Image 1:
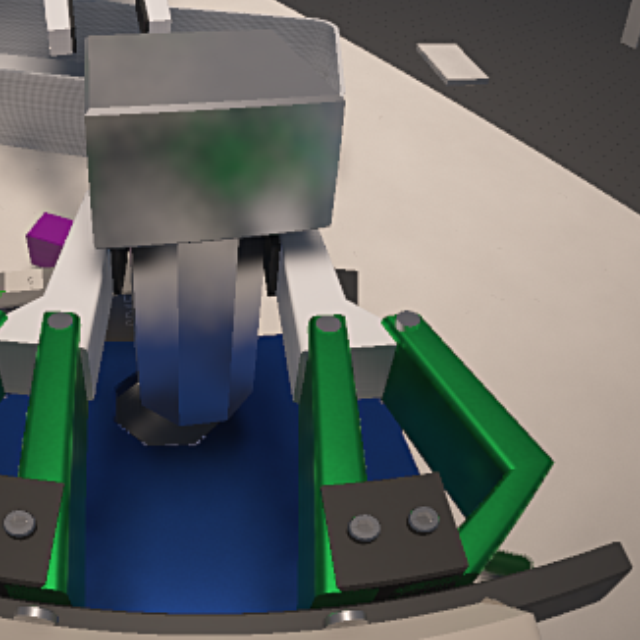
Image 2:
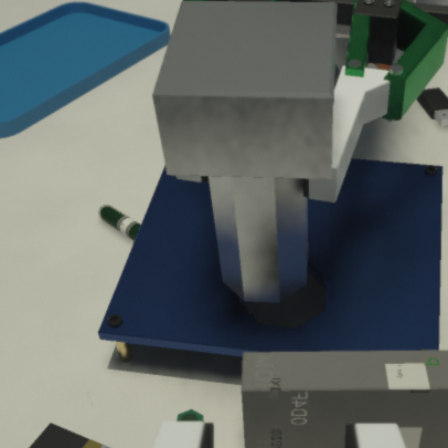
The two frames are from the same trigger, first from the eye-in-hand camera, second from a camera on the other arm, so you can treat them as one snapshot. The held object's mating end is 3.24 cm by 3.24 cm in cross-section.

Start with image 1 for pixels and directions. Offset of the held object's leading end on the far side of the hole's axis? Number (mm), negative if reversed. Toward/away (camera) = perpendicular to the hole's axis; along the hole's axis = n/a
-1.1

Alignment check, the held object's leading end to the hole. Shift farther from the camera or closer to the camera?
Farther
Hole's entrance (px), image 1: [168, 402]
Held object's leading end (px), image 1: [193, 382]
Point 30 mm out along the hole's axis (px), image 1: [167, 335]
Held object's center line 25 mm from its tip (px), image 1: [194, 322]
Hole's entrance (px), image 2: [284, 292]
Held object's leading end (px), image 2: [265, 269]
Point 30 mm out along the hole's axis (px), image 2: [282, 240]
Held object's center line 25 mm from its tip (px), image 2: [262, 224]
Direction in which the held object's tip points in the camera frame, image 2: [0.03, 0.67, 0.74]
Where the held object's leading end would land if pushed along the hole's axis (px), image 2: [267, 287]
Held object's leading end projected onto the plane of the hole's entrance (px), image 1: [193, 405]
